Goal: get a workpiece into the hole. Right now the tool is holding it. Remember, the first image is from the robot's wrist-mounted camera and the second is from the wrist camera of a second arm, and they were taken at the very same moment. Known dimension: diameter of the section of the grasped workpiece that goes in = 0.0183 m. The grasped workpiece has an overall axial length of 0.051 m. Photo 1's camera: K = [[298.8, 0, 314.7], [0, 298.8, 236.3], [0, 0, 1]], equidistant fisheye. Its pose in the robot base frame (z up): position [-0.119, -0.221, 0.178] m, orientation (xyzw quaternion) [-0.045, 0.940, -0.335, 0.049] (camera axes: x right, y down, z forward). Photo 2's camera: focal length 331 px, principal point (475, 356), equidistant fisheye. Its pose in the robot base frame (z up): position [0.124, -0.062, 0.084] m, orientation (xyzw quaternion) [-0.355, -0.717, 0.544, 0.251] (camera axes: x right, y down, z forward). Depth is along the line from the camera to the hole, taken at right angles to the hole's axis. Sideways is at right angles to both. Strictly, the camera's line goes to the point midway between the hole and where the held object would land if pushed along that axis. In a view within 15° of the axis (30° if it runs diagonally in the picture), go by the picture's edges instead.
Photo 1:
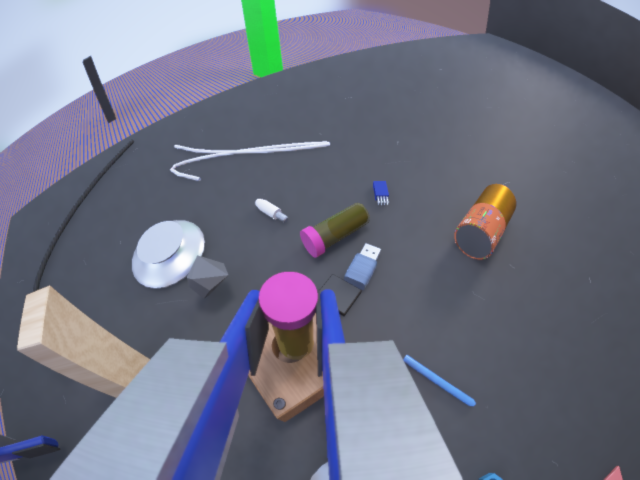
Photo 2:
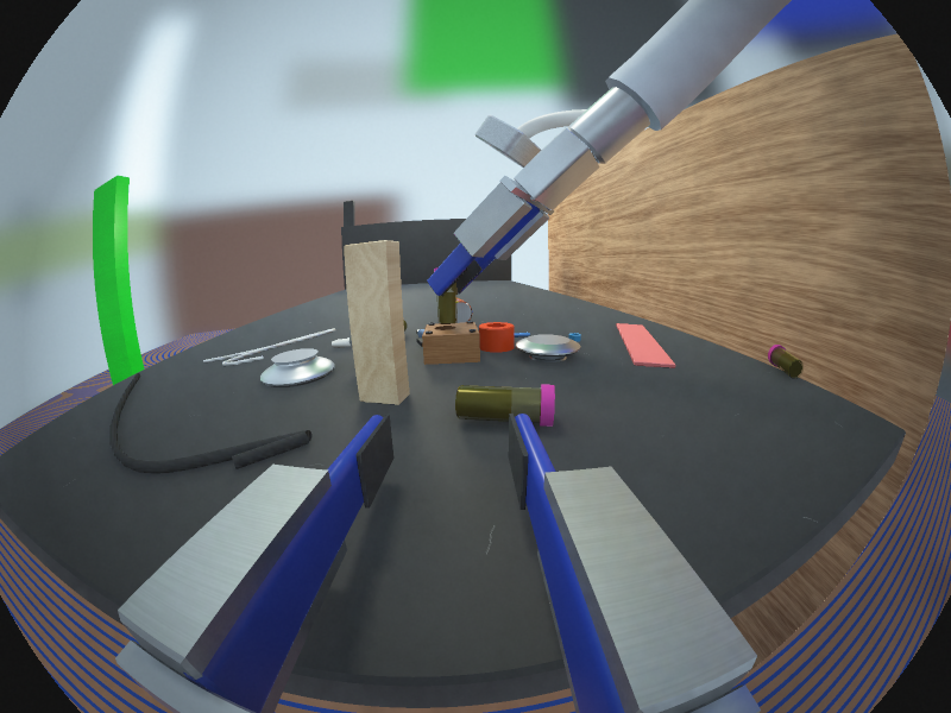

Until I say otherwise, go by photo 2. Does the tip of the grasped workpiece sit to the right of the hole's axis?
yes
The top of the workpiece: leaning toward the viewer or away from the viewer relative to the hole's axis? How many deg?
away, 4°
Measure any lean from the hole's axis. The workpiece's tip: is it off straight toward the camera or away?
Toward, by 4°.
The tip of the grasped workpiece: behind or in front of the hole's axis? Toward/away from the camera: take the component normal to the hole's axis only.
behind
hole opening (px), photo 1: (290, 345)
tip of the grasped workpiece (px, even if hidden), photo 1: (296, 343)
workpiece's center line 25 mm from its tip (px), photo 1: (292, 324)
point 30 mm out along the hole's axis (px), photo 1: (281, 323)
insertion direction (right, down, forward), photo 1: [0.06, 0.63, 0.77]
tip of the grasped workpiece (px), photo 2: (447, 323)
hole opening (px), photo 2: (445, 327)
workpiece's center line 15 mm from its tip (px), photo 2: (447, 307)
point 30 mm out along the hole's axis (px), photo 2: (443, 295)
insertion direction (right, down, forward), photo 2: [0.03, 0.96, 0.28]
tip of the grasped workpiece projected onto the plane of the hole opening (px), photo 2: (448, 327)
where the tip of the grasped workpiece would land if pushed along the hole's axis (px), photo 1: (297, 345)
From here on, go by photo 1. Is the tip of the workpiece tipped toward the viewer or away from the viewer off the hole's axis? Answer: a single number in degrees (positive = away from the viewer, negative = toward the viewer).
0
